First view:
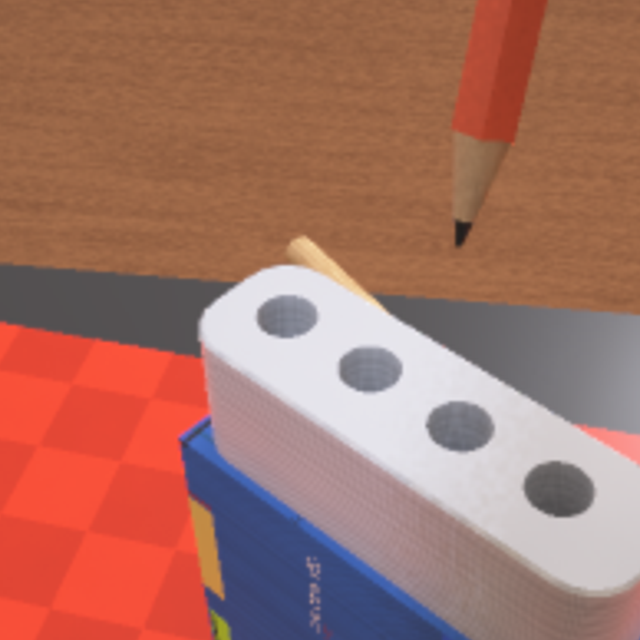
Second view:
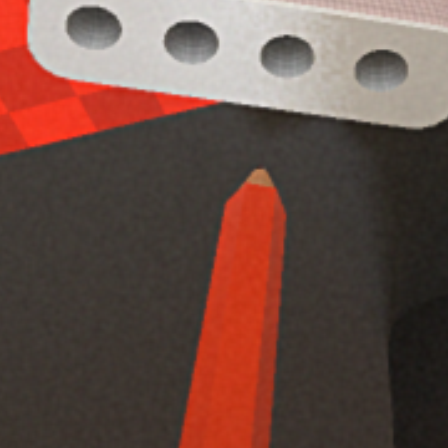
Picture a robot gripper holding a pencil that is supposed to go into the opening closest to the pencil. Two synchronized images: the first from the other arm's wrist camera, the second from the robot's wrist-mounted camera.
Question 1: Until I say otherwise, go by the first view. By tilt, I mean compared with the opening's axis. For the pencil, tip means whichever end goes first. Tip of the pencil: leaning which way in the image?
Left

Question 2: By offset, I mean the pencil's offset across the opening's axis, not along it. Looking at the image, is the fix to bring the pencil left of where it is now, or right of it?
The fix is to bring it right.

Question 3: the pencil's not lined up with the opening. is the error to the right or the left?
to the left

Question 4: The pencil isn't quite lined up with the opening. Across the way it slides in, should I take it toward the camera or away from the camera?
toward

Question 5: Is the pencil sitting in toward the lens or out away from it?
out

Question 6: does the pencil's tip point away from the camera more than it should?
no

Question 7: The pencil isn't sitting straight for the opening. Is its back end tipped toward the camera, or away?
Away

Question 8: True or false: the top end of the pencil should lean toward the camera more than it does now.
True
